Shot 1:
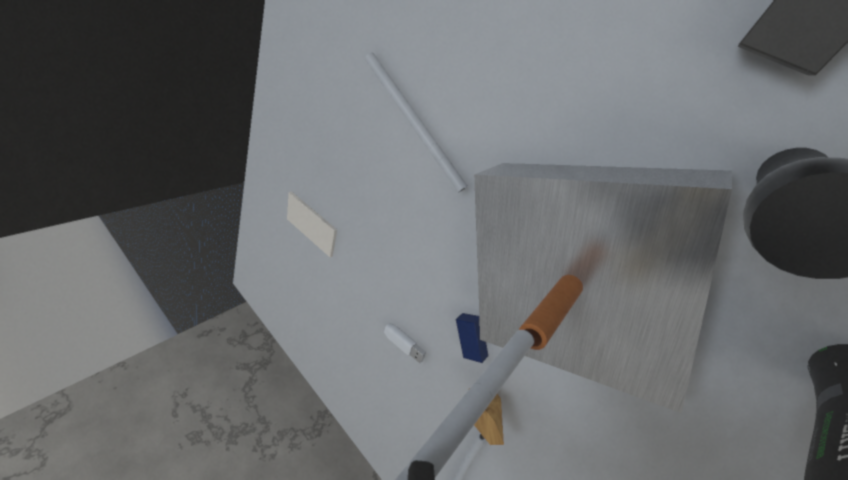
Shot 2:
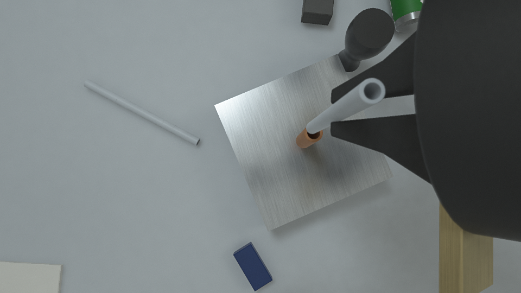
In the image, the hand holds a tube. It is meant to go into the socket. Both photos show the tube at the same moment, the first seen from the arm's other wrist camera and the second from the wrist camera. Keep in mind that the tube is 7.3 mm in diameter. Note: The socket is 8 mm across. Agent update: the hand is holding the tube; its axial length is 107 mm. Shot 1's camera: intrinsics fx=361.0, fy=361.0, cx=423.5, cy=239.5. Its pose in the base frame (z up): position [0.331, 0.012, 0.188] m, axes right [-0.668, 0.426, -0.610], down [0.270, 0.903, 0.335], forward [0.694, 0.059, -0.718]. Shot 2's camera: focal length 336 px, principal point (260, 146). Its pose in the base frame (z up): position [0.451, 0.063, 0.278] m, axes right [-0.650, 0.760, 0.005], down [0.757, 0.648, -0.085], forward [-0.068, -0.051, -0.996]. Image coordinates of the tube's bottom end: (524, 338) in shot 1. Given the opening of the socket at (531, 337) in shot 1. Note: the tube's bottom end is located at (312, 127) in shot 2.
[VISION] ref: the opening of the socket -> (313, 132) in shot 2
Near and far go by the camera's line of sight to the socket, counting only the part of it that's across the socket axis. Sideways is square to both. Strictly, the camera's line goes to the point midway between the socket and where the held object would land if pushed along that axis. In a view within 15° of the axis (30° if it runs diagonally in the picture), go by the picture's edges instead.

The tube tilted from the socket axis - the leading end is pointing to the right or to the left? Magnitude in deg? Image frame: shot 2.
0°
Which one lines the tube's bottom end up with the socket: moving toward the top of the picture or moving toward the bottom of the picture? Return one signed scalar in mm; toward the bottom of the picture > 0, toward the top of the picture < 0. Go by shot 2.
2.3
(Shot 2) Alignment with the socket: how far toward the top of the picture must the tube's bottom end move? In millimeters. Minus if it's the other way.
-2.3
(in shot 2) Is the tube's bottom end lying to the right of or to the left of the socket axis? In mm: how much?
Left, 1.7 mm
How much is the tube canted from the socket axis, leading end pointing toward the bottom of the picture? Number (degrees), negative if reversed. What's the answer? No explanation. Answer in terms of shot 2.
-3
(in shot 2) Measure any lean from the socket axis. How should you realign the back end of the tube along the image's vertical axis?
Tilt it up
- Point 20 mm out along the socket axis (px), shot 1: (508, 368)
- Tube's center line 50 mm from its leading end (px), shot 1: (446, 438)
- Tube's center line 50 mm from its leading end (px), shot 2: (329, 117)
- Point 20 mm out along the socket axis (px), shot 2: (319, 128)
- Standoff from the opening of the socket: 5.3 mm
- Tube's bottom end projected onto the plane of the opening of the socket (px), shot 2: (310, 129)
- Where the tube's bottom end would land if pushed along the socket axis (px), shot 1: (530, 330)
